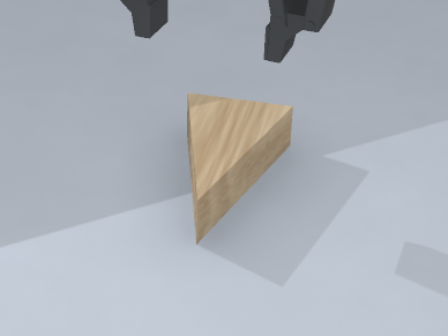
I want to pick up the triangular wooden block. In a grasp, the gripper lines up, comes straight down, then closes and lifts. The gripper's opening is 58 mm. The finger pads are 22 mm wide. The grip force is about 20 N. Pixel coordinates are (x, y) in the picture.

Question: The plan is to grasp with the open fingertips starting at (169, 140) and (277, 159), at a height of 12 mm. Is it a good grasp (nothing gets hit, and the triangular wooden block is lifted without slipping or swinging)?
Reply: Yes
